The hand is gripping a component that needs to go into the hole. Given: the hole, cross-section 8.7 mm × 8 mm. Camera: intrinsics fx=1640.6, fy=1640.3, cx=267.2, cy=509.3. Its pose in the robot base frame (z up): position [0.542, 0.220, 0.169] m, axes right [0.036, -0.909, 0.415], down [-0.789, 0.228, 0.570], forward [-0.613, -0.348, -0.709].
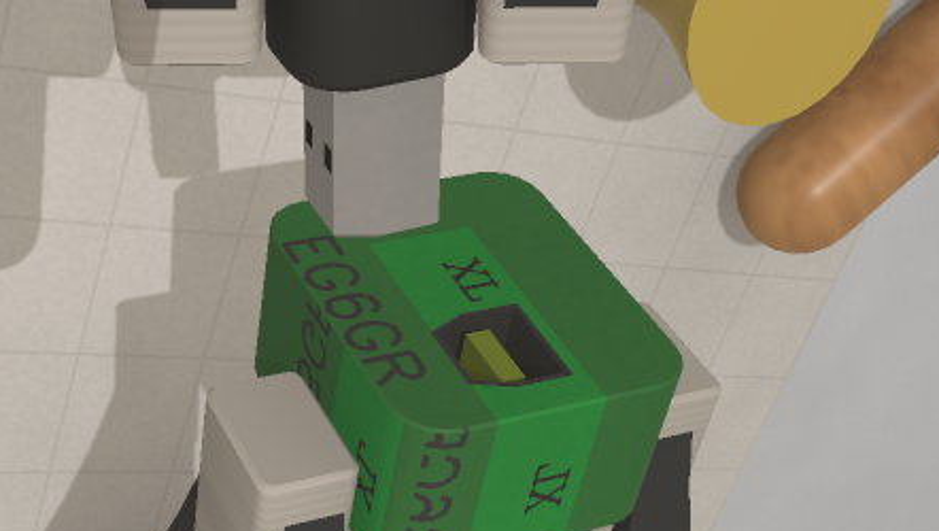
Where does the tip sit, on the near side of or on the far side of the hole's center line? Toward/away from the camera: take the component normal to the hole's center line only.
Near side
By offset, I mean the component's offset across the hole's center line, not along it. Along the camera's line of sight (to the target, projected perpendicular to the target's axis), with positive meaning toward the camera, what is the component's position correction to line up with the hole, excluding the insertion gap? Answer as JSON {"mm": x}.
{"mm": -9.8}
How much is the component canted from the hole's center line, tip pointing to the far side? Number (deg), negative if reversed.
-2
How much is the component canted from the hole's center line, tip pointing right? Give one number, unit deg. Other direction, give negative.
7
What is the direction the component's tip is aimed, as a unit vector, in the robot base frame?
[-1.00, -0.09, -0.04]
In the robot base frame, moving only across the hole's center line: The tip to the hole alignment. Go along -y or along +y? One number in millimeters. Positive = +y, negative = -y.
-15.3
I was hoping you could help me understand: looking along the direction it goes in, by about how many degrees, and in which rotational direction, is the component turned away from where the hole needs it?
3° clockwise
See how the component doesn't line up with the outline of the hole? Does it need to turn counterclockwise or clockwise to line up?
counterclockwise
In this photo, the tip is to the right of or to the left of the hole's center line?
Left
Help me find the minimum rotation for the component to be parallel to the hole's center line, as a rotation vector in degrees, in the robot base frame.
[1, -6, -5]
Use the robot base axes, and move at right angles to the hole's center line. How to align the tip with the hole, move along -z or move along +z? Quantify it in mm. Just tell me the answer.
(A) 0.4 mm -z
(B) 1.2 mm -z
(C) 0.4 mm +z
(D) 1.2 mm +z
B
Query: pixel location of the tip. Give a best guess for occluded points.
x=367, y=207
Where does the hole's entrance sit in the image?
x=497, y=348
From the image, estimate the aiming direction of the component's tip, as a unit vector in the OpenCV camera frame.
[0.03, 0.74, 0.67]
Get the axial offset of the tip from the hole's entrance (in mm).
17.6 mm
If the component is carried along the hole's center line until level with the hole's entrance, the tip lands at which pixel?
x=336, y=395
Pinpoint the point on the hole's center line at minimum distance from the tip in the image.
x=542, y=165
